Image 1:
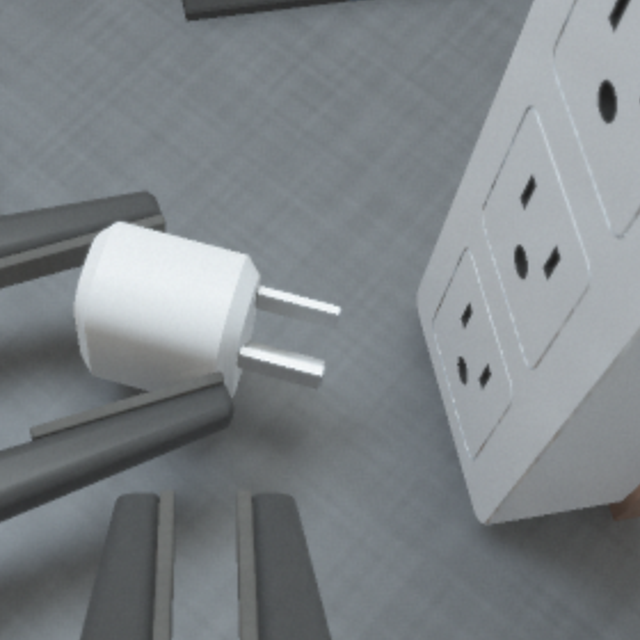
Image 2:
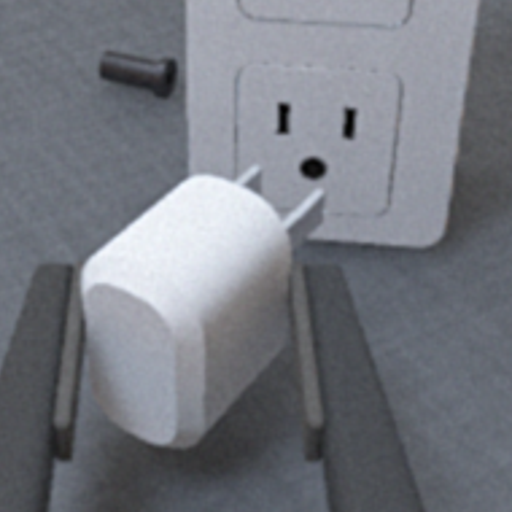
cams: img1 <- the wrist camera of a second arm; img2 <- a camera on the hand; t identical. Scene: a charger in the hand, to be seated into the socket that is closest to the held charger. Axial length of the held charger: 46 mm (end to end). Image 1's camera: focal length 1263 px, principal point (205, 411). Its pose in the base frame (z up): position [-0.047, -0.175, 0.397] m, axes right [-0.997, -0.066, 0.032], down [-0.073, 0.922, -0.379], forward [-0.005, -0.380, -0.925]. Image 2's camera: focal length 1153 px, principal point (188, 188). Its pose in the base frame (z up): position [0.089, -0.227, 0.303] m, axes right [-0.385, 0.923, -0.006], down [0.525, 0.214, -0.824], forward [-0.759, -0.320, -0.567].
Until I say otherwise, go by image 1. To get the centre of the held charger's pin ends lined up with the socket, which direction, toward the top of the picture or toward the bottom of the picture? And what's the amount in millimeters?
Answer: Down, 3.8 mm
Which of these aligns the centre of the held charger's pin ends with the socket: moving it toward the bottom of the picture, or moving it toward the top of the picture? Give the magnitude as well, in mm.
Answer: Down, 3.8 mm
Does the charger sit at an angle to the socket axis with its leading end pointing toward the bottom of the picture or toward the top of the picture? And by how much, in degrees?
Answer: Down, 24°
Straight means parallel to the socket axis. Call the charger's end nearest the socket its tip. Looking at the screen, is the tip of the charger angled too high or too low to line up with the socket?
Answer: Too low
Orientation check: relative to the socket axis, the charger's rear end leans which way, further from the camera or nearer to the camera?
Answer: Further
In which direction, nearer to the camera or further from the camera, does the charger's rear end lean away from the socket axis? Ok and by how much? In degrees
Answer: Further, 11°
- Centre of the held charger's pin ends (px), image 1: (327, 360)
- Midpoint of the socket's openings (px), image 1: (469, 357)
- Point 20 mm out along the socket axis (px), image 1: (366, 374)
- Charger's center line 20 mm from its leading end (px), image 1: (224, 332)
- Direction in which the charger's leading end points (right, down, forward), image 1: [0.96, 0.26, -0.08]
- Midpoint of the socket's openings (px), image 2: (314, 143)
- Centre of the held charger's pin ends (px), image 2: (288, 215)
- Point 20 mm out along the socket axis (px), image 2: (309, 201)
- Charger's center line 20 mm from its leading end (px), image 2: (226, 274)
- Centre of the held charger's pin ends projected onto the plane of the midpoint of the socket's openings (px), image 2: (298, 135)
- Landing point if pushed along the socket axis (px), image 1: (466, 338)
